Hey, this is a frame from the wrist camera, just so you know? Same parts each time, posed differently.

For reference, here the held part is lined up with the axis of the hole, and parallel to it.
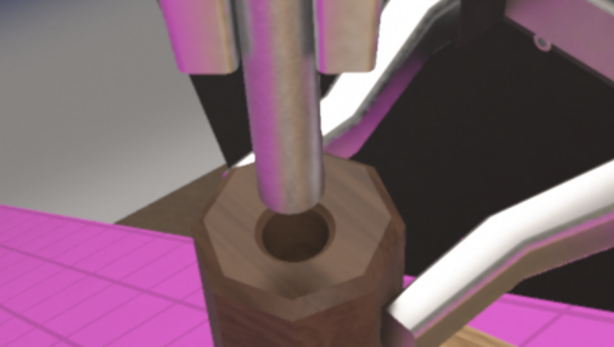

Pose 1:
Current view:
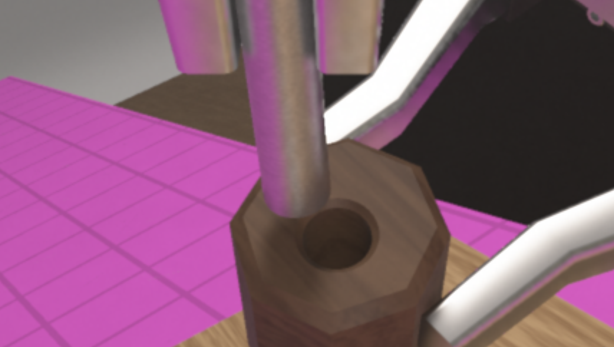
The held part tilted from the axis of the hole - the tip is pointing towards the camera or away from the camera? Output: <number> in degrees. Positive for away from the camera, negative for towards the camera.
-8
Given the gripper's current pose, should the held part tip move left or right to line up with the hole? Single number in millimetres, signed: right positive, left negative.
6

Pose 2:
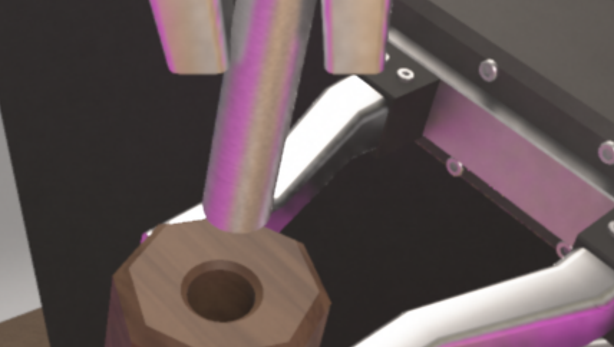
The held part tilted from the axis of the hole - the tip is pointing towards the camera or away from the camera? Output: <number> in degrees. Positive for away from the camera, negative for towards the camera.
0
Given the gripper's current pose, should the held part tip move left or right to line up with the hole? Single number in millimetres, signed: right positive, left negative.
0

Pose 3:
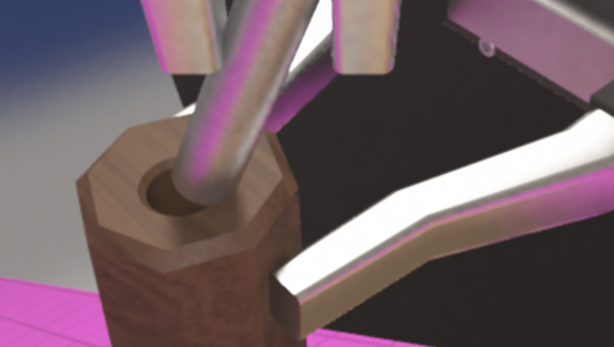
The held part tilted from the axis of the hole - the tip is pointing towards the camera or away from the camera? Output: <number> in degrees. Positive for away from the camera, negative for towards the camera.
11
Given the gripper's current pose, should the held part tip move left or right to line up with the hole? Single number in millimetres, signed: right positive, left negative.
-3

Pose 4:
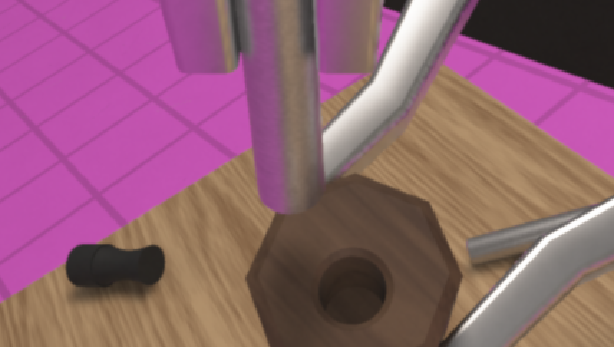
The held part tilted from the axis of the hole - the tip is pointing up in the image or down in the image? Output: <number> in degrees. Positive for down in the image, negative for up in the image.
21
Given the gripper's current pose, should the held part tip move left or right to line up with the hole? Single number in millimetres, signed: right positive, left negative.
9

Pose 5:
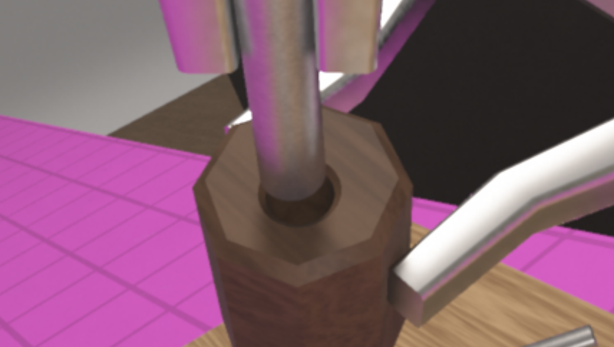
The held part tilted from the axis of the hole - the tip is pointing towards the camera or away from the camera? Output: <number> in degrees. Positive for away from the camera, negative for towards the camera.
0
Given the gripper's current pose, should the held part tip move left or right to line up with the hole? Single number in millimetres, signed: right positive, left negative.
1
